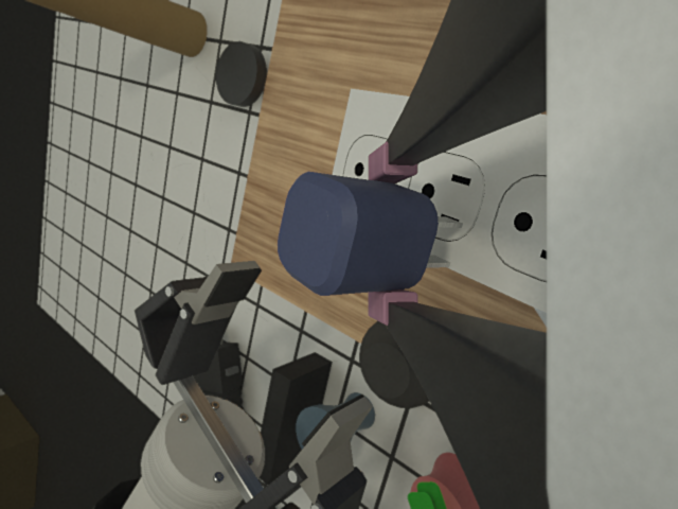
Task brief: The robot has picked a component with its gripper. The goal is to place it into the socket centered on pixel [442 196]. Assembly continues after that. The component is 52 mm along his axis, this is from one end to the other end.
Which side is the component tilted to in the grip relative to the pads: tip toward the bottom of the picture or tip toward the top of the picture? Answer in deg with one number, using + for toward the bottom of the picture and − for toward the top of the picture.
0
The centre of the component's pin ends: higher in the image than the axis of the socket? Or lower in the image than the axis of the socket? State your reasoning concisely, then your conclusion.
Tip at [436, 236], socket at [442, 196]
Gap along the axis ≈ 0.1 mm
Pushed straight in, it lands at [436, 236]
Its miss has a component of 40.9 px toward the bottom of the picture
Scale that way ≈ 3.17 px/mm
Offset = 40.9 / 3.17 = 12.9 mm
Final answer: lower
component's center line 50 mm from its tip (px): [312, 232]
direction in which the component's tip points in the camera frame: [0.75, 0.00, 0.66]
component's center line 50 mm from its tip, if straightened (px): [312, 232]
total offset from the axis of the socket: 12.9 mm
